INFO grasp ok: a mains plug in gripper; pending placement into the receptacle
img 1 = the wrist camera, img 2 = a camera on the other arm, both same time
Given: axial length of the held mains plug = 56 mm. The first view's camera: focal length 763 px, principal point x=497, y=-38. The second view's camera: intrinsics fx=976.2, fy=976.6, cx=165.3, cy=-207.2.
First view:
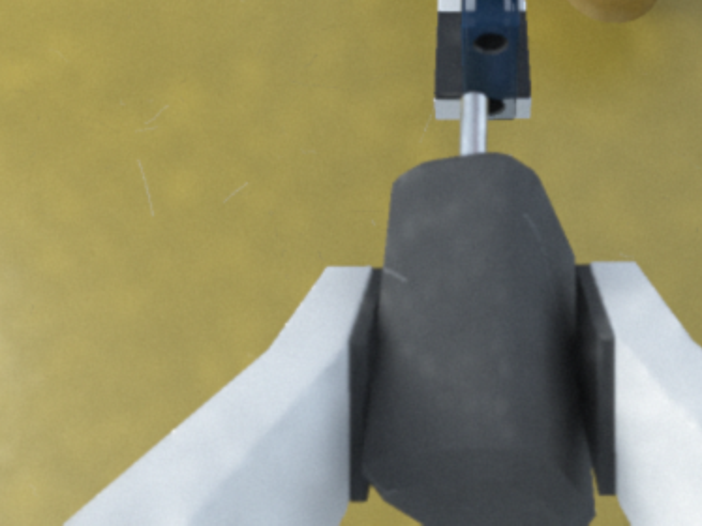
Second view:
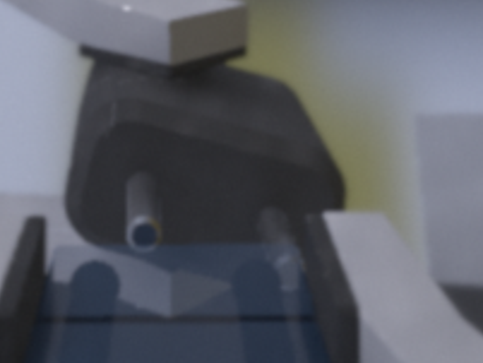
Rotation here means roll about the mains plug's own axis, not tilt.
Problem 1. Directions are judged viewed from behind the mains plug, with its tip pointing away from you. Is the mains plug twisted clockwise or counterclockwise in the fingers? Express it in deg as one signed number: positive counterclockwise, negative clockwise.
+16

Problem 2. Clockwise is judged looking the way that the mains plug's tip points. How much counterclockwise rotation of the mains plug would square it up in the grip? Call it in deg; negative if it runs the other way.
-16

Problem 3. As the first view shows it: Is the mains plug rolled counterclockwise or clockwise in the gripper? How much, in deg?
16 degrees counterclockwise
